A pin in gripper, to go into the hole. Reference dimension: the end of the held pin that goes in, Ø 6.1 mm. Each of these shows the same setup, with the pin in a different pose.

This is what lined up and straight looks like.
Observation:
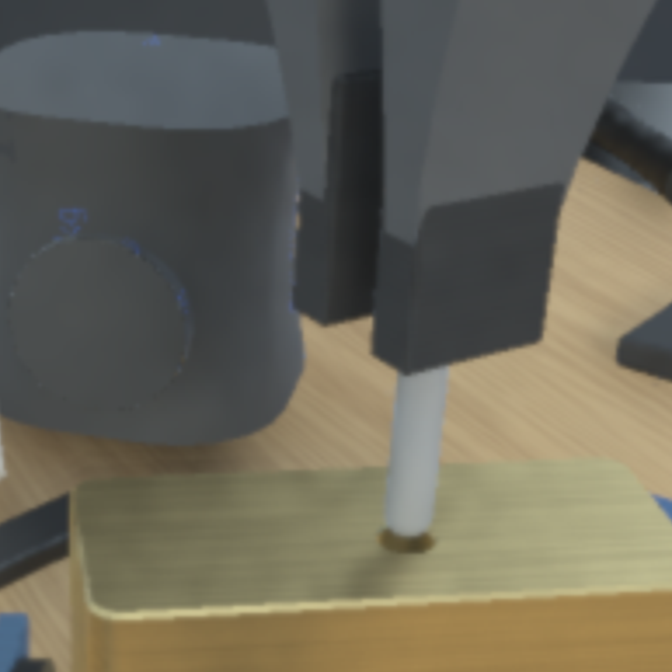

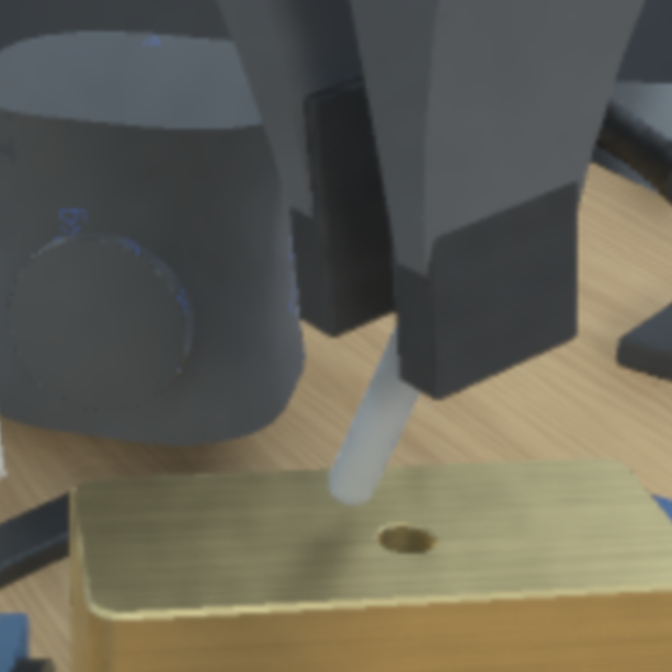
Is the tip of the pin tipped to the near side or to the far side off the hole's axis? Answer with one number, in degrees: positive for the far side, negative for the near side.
8
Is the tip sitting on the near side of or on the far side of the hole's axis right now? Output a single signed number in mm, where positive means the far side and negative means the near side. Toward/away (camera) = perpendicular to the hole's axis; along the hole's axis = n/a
3.4
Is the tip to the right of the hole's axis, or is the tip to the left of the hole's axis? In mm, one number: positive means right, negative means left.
-8.1
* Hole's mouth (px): (405, 538)
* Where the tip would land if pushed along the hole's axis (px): (342, 519)

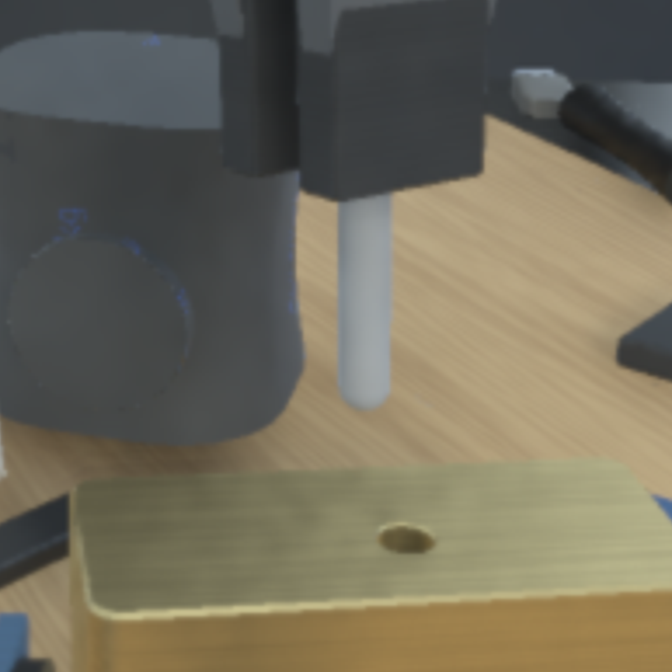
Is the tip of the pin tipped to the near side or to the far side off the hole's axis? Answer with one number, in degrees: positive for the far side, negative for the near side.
-5
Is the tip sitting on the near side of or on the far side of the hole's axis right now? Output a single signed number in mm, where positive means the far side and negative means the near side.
-3.8
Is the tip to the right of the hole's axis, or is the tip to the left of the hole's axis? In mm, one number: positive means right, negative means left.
-6.4
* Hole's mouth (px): (405, 538)
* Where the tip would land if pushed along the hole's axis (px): (352, 548)

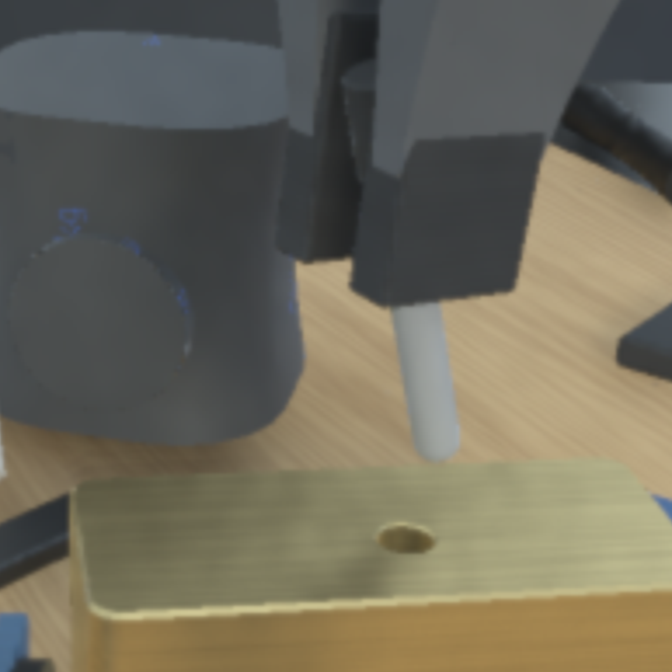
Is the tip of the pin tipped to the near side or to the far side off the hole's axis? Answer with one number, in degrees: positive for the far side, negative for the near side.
9
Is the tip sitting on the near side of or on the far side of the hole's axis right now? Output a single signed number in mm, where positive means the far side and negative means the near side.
10.9
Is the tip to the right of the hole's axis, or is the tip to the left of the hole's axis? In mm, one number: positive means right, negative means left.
3.1
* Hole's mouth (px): (405, 538)
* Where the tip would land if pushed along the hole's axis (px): (434, 499)

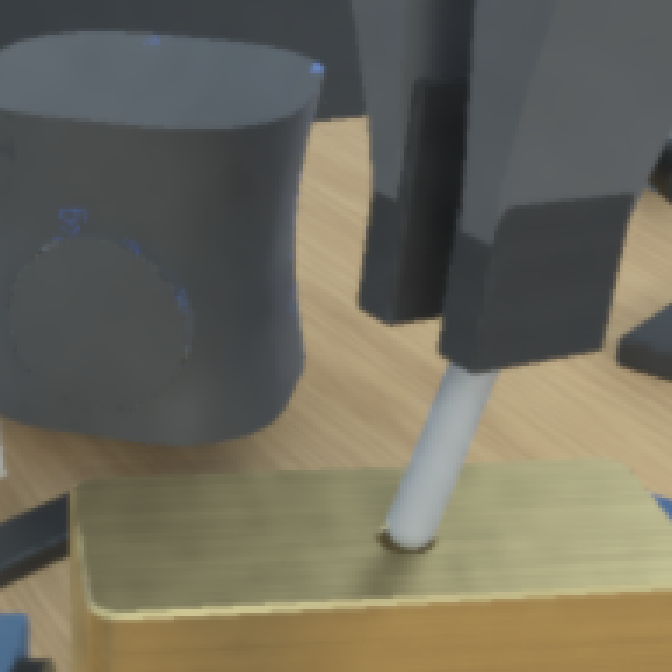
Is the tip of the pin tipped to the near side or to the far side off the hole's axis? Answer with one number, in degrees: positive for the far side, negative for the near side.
-13
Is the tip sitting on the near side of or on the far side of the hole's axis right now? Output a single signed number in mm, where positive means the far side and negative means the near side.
-2.4
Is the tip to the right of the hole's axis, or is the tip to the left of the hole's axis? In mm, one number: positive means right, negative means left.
-0.2
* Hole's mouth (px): (405, 538)
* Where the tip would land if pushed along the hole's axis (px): (403, 547)

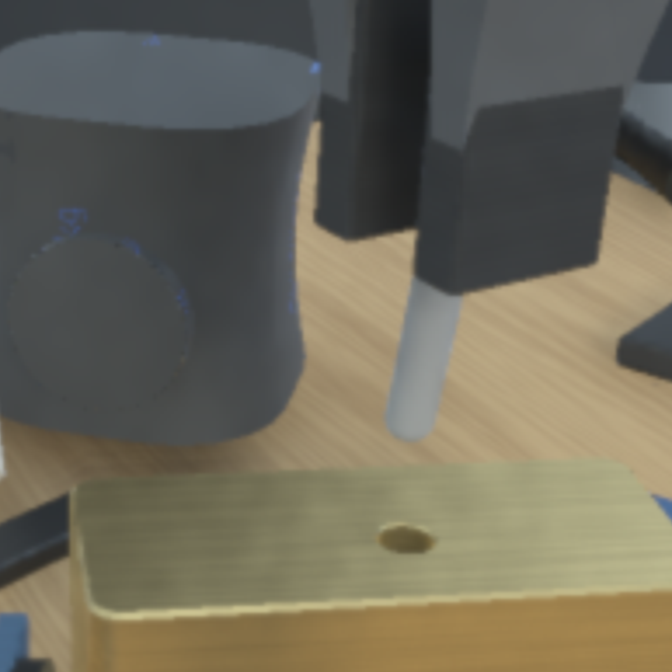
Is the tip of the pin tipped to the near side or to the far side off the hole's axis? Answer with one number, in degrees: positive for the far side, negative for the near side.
11
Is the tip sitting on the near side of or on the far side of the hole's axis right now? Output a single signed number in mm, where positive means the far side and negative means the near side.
-0.9
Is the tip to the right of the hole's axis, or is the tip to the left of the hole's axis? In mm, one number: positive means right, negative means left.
-1.2
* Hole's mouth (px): (405, 538)
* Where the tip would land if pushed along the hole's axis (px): (395, 540)

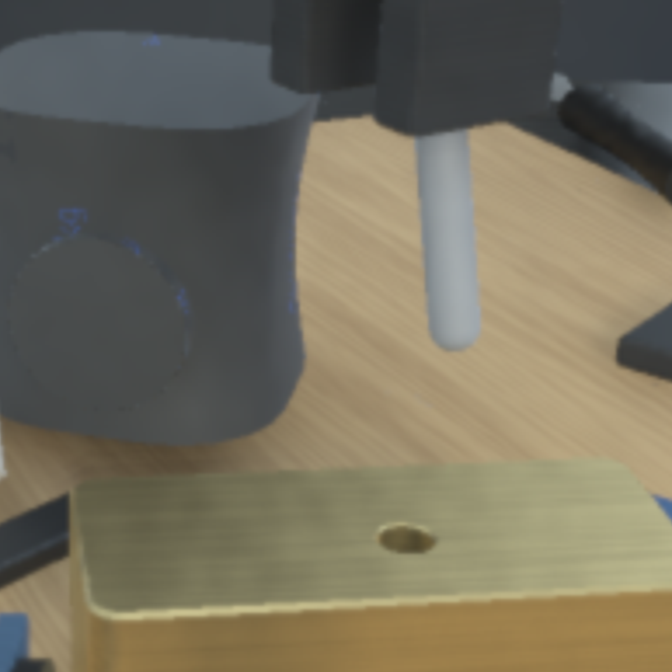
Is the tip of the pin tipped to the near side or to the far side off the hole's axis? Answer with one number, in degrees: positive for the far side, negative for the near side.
-11
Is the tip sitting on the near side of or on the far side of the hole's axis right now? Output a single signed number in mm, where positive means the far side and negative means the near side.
-0.5
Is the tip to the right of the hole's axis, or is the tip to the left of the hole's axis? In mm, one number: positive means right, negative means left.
3.6
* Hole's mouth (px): (405, 538)
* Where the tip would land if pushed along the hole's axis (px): (434, 543)

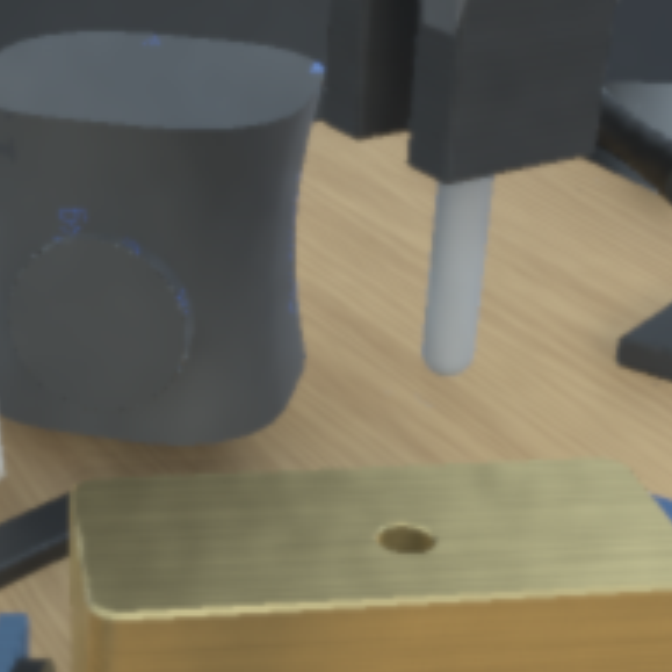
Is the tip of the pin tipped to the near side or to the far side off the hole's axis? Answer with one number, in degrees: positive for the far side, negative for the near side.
2
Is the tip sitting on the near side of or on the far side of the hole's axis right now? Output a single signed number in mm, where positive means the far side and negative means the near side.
-2.8
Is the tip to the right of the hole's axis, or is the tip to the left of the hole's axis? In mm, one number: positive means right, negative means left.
2.6
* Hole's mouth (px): (405, 538)
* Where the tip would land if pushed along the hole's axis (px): (425, 551)
